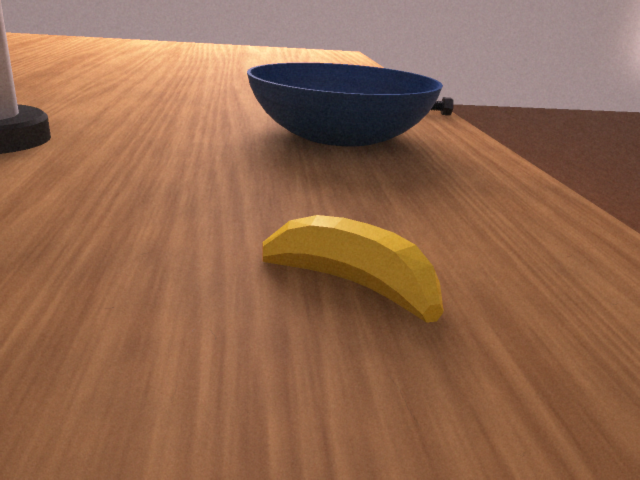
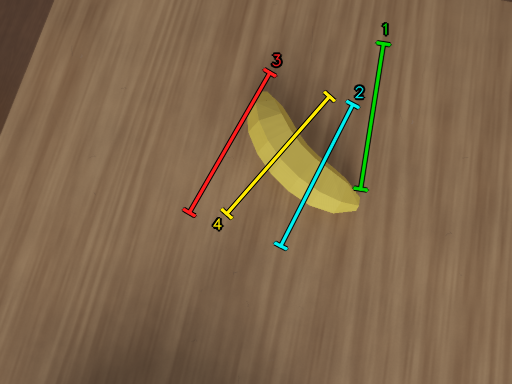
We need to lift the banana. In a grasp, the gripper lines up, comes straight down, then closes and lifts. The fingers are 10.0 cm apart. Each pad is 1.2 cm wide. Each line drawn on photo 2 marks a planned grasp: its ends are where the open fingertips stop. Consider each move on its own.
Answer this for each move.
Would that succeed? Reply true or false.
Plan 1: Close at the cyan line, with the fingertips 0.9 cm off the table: true
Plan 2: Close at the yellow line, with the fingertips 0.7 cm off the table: true
